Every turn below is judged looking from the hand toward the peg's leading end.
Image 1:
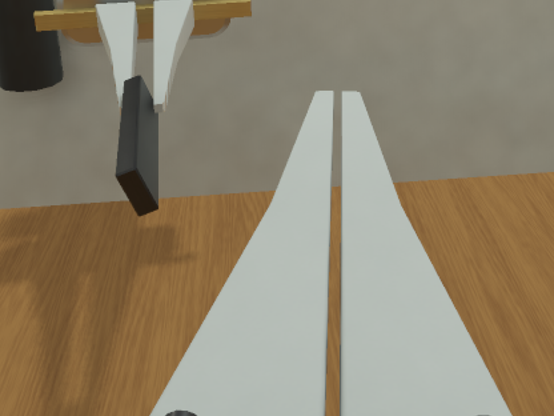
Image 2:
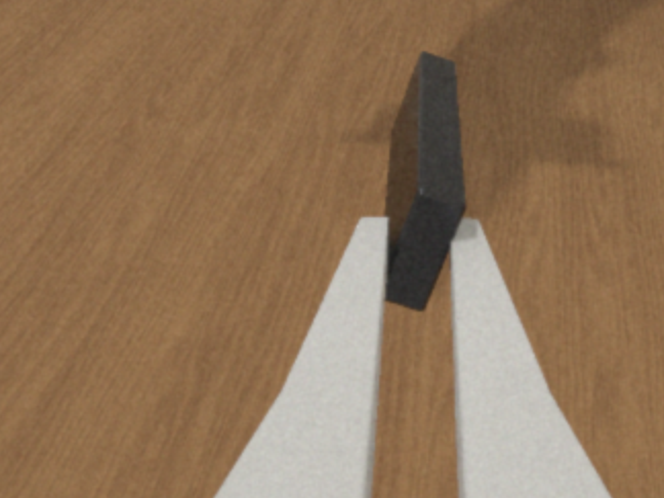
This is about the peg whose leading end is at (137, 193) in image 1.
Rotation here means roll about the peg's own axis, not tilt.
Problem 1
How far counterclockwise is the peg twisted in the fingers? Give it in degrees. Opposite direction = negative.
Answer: -19

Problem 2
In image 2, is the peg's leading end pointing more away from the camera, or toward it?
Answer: away
